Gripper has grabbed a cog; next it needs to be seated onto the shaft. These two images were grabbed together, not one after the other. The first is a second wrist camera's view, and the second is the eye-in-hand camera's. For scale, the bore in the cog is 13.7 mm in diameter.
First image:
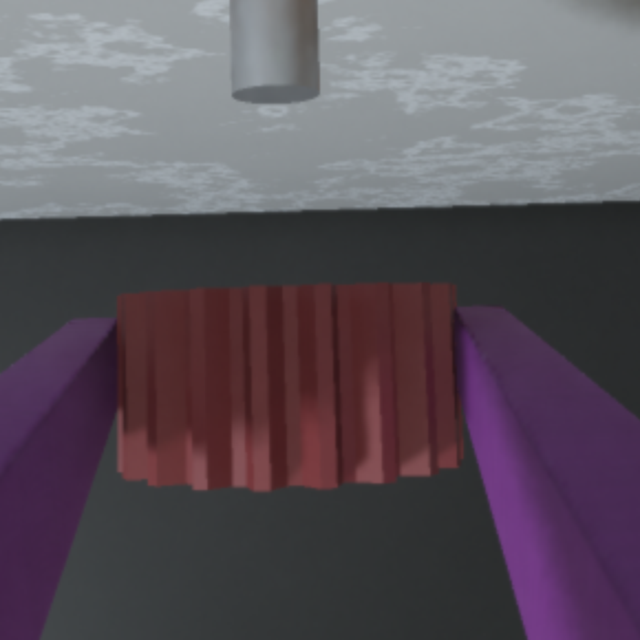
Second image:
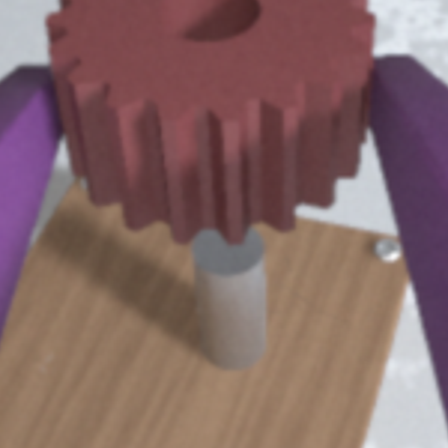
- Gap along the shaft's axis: 26.4 mm
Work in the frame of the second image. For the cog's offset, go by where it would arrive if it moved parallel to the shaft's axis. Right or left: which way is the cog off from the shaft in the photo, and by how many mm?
Left, 0.7 mm
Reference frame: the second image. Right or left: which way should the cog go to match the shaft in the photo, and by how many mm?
Right, 0.7 mm
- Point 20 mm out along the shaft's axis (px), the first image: (280, 242)
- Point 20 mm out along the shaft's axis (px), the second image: (223, 163)
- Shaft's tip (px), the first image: (275, 94)
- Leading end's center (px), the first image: (287, 290)
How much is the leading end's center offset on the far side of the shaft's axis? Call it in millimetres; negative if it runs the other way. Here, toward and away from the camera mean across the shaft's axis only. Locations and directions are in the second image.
0.2
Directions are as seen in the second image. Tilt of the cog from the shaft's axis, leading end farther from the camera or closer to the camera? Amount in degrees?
0°
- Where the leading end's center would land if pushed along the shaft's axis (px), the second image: (223, 246)
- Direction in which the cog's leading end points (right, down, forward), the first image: [-0.03, -0.99, 0.13]
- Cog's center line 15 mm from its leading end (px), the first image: (290, 406)
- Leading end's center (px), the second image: (216, 131)
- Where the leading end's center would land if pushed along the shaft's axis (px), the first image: (281, 94)
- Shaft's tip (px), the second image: (228, 247)
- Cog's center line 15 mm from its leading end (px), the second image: (211, 52)
